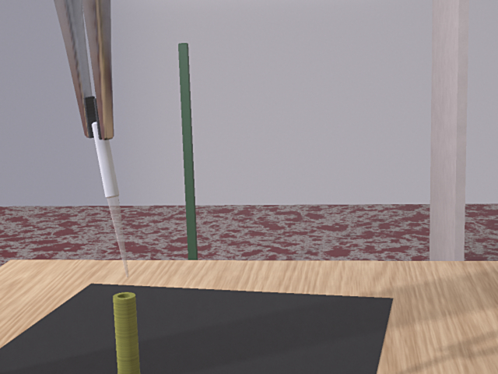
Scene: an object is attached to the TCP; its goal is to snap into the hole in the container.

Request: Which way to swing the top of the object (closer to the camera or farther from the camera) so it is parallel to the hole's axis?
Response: Closer

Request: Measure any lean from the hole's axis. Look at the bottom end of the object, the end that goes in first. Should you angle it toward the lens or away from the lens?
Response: away

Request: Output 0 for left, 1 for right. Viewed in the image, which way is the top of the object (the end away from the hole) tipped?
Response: 0

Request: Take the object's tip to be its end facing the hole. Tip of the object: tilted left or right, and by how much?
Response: Right by 7.0°
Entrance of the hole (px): [124, 295]
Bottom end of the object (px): [127, 276]
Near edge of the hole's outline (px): [124, 297]
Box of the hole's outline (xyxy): [117, 293, 131, 298]
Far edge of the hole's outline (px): [124, 293]
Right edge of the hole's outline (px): [131, 295]
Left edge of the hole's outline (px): [117, 296]
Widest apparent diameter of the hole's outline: 14 px
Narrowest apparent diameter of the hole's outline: 4 px
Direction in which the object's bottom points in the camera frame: [0.18, 0.98, 0.02]
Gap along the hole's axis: 1.20 cm
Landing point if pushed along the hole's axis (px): [128, 295]
